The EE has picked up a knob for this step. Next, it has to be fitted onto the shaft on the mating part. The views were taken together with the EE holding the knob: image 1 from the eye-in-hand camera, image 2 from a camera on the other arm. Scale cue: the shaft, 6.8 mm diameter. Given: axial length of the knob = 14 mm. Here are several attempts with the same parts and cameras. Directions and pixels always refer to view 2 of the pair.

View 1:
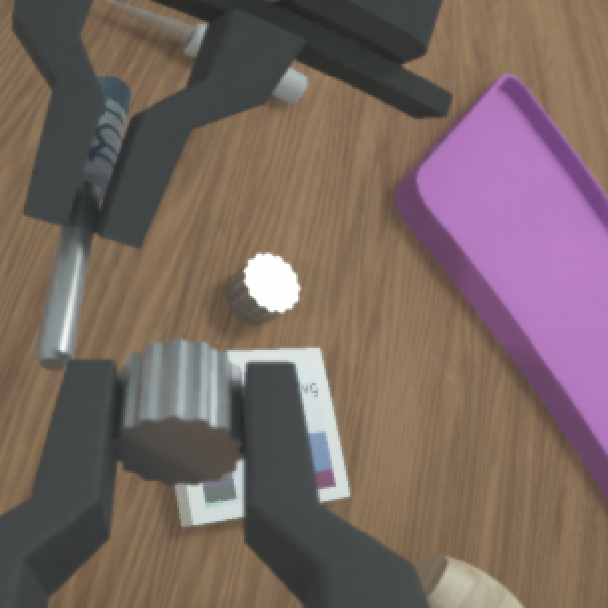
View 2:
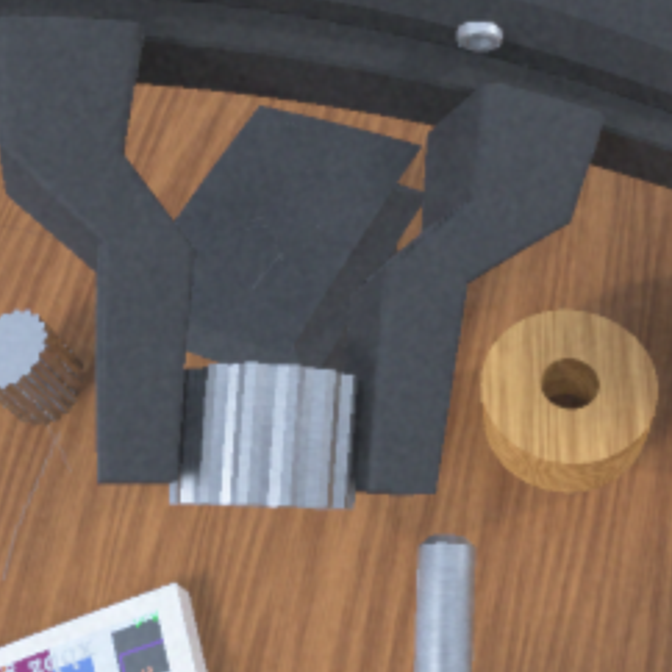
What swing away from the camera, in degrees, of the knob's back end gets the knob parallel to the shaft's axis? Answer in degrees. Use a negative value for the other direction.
+9
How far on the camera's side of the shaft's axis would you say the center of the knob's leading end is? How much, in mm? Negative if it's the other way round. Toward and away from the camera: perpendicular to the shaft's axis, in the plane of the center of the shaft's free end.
+6
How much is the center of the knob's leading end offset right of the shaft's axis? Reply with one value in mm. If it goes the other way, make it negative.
-21
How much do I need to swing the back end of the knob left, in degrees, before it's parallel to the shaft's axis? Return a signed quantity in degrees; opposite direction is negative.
+1
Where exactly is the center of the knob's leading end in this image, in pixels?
(261, 505)
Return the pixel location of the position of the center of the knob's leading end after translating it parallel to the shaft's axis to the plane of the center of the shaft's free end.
(260, 523)
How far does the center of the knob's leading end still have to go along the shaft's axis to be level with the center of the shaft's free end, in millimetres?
2 mm

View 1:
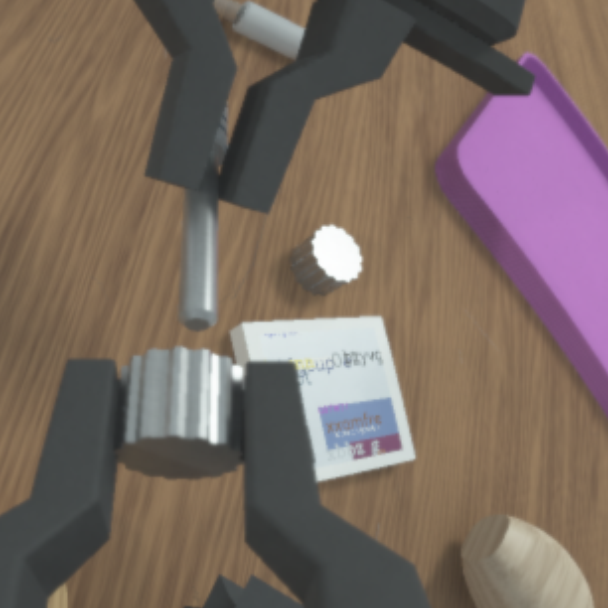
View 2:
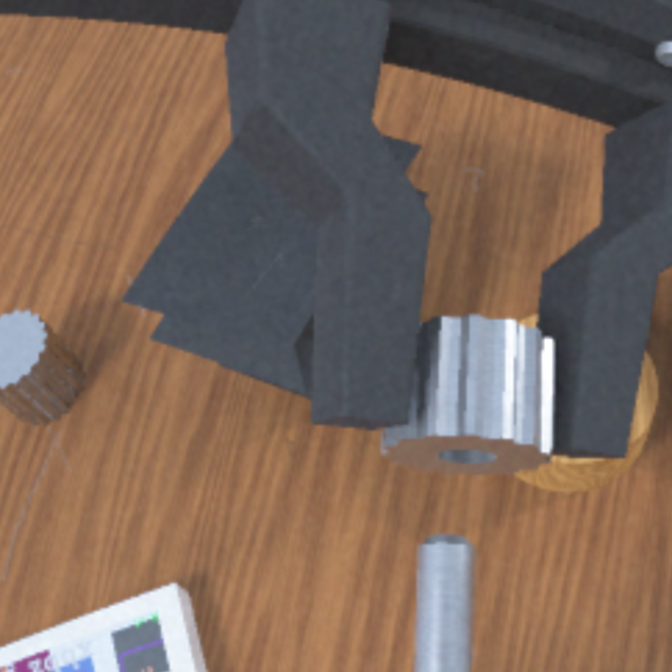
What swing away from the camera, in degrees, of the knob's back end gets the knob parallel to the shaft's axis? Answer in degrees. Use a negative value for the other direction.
0
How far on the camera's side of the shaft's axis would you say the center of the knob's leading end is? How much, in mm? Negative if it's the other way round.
-1
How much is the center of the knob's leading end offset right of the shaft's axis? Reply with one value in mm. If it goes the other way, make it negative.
+2
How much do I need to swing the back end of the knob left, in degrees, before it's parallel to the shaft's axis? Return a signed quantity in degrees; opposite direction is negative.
0
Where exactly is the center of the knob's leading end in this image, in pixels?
(466, 456)
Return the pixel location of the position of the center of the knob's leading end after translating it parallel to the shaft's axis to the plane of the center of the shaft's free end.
(464, 539)
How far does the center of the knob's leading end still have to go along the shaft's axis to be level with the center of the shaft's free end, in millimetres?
10 mm
